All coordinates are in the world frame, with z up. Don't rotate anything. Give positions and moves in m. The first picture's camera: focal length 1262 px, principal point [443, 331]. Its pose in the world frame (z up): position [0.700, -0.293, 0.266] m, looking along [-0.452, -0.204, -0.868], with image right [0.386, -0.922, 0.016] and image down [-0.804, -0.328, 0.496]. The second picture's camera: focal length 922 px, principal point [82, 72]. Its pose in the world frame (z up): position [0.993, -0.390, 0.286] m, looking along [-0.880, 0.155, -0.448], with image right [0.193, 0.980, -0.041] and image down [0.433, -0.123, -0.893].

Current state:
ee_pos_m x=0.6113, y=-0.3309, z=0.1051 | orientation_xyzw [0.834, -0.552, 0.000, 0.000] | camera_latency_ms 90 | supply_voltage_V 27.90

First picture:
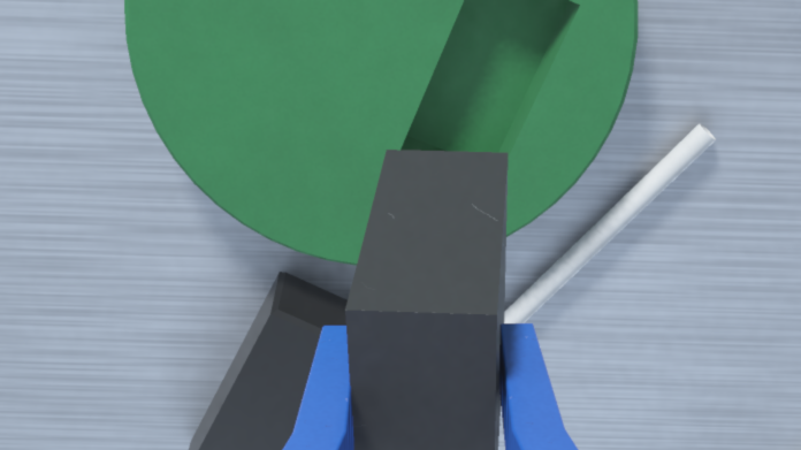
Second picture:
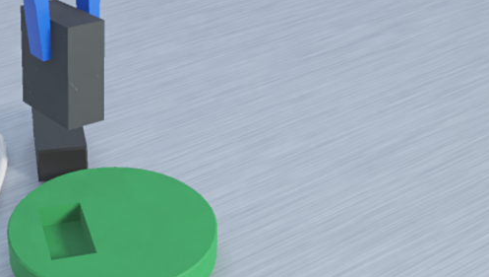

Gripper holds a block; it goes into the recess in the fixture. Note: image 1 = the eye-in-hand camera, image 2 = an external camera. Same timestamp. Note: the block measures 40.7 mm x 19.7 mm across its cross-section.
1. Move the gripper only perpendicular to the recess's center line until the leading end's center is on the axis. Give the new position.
x=0.6261, y=-0.3347, z=0.1051
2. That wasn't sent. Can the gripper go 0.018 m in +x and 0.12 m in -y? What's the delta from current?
x=0.0180, y=-0.1200, z=0.0000
